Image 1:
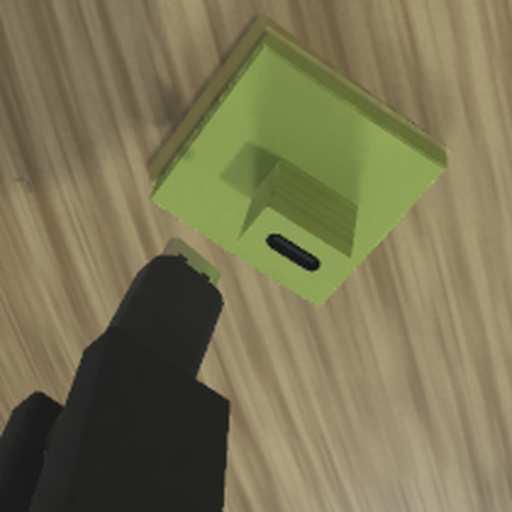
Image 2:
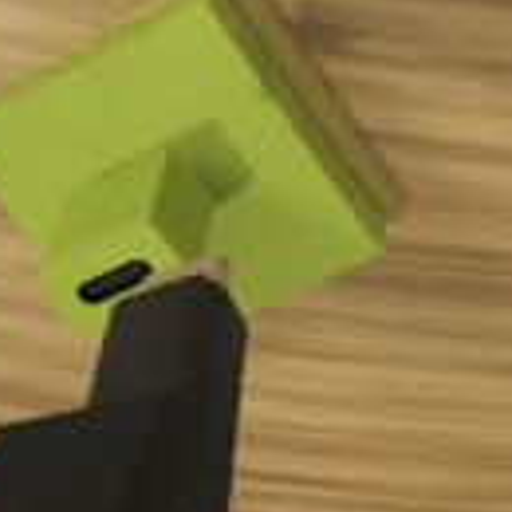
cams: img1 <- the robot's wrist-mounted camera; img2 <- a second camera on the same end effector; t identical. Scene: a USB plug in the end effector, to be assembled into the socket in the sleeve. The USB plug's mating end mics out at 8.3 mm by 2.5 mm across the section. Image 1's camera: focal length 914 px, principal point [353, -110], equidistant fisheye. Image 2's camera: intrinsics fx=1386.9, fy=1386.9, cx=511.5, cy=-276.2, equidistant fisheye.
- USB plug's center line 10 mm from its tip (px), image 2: [175, 342]
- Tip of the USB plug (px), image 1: [194, 258]
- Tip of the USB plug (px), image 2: [188, 273]
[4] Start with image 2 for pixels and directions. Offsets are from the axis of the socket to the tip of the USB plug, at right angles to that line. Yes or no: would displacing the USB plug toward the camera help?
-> No
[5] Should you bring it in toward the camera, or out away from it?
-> Out away from it
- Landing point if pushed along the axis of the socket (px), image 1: [210, 218]
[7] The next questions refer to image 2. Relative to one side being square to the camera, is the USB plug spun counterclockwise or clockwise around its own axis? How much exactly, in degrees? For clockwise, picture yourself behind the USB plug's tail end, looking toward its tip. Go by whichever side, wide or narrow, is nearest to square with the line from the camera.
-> Counterclockwise, 35.9 deg
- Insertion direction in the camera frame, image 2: [-0.08, -0.20, 0.98]
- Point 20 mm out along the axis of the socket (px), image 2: [74, 415]
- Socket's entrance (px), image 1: [293, 252]
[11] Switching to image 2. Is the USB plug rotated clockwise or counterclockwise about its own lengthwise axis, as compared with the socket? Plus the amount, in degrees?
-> Clockwise, 7.7 deg
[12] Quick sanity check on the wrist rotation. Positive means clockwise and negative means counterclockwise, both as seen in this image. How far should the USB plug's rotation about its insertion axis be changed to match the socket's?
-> -7.7°
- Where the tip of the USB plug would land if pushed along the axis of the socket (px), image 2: [202, 212]
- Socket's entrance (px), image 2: [114, 282]
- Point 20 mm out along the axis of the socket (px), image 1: [271, 342]
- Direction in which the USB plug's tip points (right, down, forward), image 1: [0.09, -0.18, 0.98]
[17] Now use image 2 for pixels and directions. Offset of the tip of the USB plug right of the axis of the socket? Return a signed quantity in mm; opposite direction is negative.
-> +6
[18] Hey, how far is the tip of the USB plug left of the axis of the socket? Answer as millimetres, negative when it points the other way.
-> -6
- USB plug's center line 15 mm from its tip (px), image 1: [162, 327]
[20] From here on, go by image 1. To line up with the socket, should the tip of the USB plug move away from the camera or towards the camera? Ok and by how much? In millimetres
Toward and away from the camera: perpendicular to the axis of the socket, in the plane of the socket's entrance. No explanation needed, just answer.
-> Away, 1 mm
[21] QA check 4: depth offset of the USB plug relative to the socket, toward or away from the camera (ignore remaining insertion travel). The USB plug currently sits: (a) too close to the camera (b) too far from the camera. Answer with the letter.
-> a
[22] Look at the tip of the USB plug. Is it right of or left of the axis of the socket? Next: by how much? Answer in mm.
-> Left, 12 mm
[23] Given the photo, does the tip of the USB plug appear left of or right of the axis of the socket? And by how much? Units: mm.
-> Left, 12 mm
